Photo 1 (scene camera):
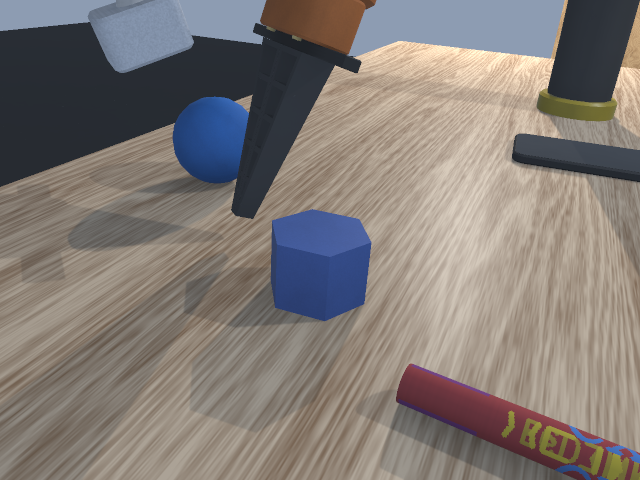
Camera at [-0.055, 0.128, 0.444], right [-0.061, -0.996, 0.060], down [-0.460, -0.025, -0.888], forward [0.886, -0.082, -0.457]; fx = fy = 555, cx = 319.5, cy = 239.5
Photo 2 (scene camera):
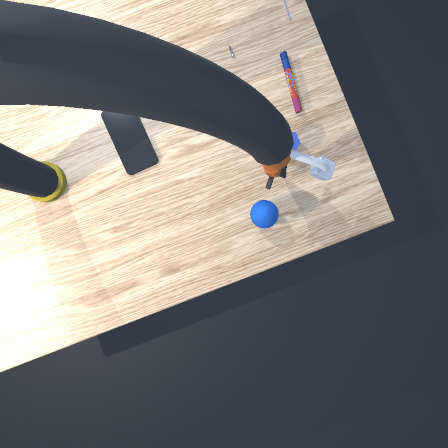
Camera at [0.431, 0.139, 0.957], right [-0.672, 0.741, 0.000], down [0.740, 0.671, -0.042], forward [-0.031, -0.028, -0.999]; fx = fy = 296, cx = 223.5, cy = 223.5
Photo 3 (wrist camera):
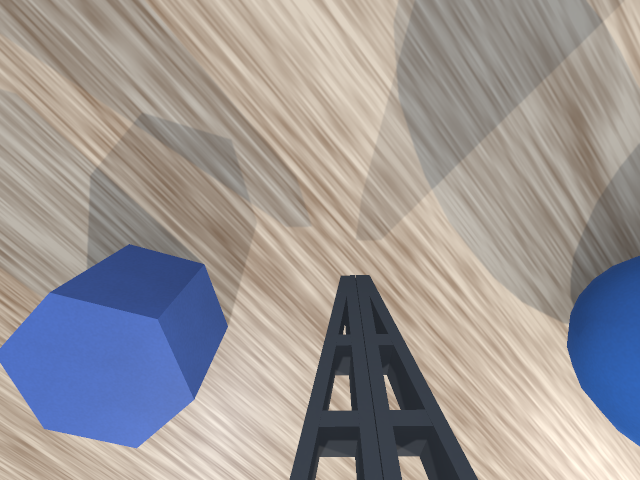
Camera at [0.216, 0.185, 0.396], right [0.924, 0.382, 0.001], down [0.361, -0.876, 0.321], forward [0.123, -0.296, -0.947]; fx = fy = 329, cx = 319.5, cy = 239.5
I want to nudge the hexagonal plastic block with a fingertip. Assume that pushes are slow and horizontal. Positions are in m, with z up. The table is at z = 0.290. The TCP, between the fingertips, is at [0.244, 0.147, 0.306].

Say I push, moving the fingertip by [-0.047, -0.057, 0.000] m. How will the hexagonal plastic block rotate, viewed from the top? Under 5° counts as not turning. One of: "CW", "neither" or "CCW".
CW

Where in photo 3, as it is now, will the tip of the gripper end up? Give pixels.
[158, 380]
